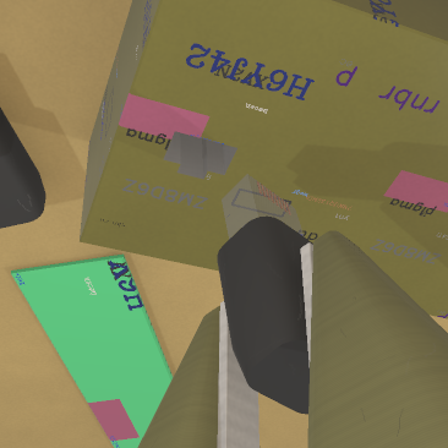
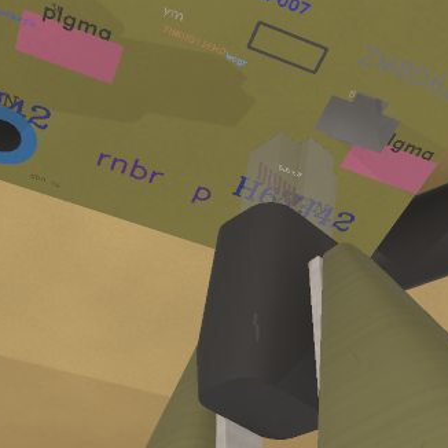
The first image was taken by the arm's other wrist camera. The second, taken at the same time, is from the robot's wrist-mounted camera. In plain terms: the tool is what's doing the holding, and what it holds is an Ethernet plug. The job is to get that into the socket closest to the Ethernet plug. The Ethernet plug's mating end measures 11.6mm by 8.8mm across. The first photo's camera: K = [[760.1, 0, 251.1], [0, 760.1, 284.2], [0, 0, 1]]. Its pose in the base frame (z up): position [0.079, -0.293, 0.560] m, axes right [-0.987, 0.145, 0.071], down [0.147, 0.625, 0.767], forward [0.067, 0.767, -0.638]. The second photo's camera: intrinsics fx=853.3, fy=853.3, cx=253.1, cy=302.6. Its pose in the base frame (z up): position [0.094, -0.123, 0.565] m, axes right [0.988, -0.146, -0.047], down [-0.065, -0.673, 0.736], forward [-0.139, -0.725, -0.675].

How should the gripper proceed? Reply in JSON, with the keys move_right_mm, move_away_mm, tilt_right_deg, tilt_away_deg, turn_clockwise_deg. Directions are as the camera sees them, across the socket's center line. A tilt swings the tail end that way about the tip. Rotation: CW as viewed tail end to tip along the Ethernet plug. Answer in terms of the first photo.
{"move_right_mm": -9.6, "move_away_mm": -1.9, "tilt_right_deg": -4, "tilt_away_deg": 8, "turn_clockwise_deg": -22}
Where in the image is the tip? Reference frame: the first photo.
(258, 203)
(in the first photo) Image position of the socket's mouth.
(200, 153)
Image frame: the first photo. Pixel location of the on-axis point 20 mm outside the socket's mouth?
(203, 233)
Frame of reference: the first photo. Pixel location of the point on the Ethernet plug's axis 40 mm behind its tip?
(303, 375)
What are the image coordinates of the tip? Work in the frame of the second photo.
(294, 162)
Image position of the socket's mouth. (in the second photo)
(357, 125)
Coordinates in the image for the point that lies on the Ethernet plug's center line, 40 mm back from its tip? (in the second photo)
(263, 406)
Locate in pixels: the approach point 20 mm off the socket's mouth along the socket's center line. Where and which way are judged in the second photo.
(361, 209)
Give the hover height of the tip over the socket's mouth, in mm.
11.8 mm
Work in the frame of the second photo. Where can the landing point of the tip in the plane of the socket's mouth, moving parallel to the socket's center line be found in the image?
(295, 115)
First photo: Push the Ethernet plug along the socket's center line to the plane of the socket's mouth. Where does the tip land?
(253, 158)
